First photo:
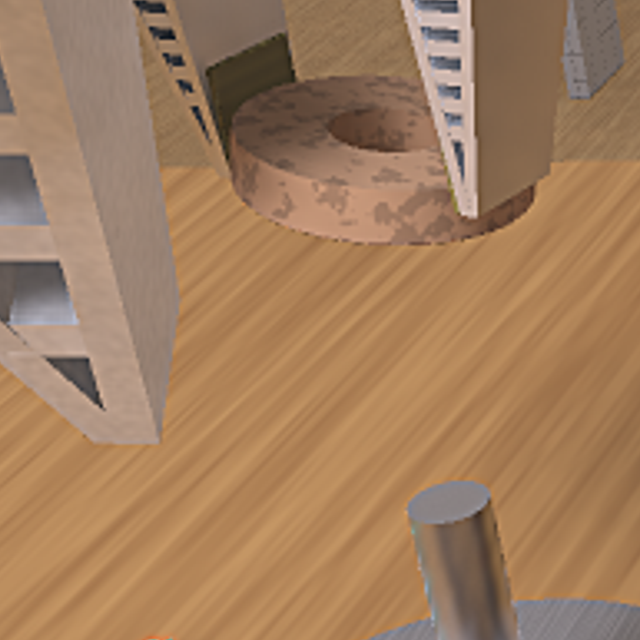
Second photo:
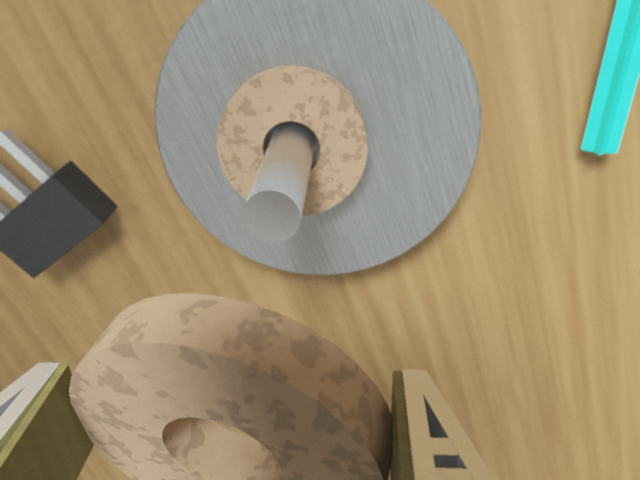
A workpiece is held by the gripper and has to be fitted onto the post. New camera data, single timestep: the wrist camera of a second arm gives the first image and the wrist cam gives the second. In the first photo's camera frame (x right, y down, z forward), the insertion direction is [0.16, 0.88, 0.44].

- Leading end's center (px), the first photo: (384, 183)
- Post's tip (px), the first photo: (448, 501)
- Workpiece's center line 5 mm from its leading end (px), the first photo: (385, 149)
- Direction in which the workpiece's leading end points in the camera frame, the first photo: [-0.09, 0.88, 0.46]
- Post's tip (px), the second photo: (271, 217)
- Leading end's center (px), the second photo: (244, 404)
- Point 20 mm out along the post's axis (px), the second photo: (256, 269)
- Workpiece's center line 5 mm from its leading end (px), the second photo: (229, 436)
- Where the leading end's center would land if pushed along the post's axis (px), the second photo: (284, 232)
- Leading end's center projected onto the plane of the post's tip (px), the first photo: (452, 486)
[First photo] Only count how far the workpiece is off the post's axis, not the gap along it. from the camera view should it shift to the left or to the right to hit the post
to the left
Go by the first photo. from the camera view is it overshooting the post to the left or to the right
to the right
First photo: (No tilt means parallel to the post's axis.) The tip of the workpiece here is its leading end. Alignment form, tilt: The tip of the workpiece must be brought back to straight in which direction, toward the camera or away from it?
The tip must be brought back 4° toward the camera.
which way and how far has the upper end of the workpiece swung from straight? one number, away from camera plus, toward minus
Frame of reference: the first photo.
-4°
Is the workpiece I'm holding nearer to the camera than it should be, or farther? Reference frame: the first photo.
It's farther than it should be.
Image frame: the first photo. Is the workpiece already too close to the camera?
No
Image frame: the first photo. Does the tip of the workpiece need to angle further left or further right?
Further right
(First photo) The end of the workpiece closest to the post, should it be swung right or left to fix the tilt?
It should be swung right.
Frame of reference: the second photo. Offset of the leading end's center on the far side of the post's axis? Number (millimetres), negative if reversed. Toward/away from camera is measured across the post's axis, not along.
2.8
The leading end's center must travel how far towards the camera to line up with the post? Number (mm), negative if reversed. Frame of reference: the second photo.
2.8
